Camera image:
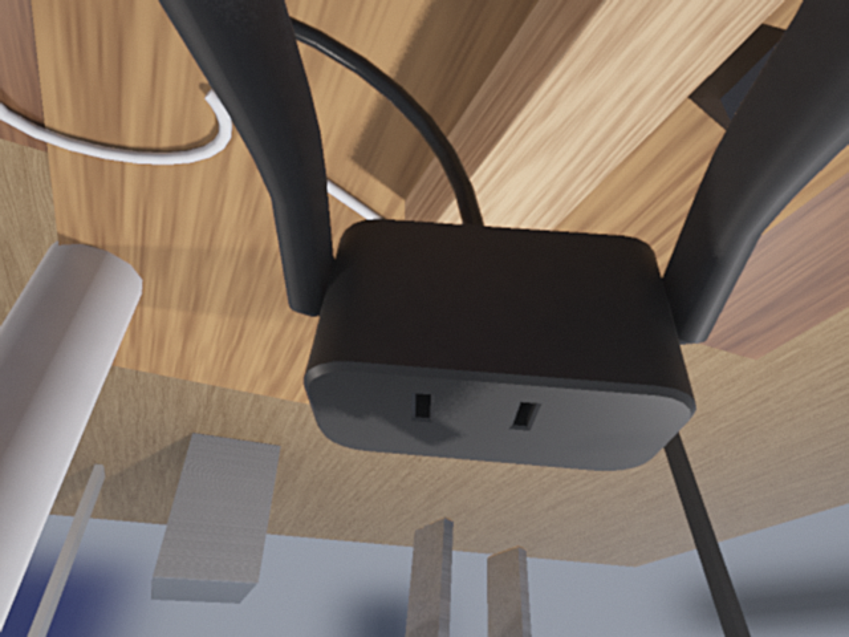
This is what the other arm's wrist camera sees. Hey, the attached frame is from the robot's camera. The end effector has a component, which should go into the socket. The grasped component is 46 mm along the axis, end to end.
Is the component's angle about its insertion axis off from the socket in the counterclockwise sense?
No.
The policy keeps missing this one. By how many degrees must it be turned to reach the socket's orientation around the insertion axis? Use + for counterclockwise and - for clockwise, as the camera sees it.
35°
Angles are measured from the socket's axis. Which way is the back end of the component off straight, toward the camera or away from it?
Toward the camera, by 7°.
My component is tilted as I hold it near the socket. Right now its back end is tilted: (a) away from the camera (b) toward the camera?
b
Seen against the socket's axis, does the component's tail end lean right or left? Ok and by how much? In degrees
right, 1 degree
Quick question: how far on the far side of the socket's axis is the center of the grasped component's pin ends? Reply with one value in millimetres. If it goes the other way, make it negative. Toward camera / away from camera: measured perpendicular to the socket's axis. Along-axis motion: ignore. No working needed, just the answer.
14.7
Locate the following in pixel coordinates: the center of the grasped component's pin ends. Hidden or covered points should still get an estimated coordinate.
[471, 538]
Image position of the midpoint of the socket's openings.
[473, 412]
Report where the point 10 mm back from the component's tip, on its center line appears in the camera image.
[470, 622]
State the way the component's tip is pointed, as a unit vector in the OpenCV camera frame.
[0.08, -0.72, 0.69]
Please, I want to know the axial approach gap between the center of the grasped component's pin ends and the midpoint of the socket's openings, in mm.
11.1 mm
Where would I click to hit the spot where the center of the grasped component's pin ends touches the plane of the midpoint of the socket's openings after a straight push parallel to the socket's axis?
[473, 458]
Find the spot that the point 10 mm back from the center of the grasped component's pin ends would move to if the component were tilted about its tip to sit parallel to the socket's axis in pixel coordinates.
[469, 624]
